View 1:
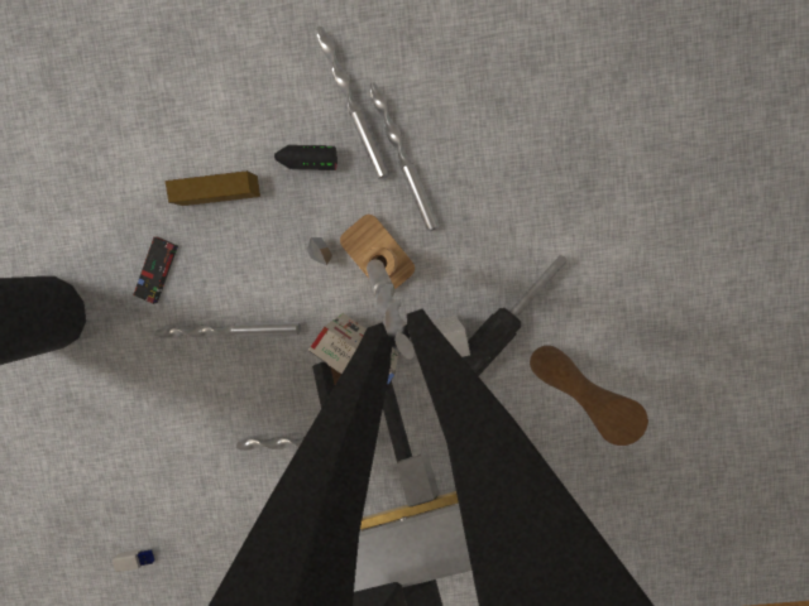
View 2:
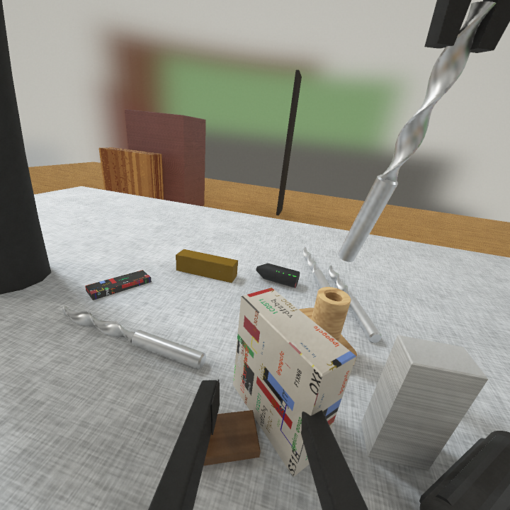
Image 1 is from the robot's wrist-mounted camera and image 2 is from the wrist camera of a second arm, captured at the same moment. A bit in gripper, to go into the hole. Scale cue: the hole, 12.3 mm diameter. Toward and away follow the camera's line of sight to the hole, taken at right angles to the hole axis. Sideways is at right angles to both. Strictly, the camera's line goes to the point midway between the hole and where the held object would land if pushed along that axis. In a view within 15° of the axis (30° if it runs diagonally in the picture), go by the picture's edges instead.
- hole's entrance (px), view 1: [378, 263]
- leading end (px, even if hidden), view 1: [375, 267]
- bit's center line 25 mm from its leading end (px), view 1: [378, 276]
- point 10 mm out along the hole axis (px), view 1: [377, 263]
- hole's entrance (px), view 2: [334, 295]
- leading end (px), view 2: [345, 257]
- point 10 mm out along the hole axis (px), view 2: [337, 283]
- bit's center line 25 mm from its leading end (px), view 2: [362, 226]
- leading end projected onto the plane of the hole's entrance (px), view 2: [334, 297]
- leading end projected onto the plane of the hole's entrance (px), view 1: [379, 266]
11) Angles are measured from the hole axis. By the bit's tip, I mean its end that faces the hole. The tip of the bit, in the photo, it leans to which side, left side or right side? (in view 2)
left
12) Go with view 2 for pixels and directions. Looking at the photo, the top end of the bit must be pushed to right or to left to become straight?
left
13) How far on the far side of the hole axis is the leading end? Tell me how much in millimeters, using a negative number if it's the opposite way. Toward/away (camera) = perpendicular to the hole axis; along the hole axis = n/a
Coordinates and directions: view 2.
-2.7
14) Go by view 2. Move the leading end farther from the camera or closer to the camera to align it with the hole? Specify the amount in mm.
2.7 mm farther
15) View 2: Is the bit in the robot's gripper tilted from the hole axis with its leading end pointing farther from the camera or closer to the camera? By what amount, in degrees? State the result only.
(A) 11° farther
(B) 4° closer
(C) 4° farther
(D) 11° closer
A
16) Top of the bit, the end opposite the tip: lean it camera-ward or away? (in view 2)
Away
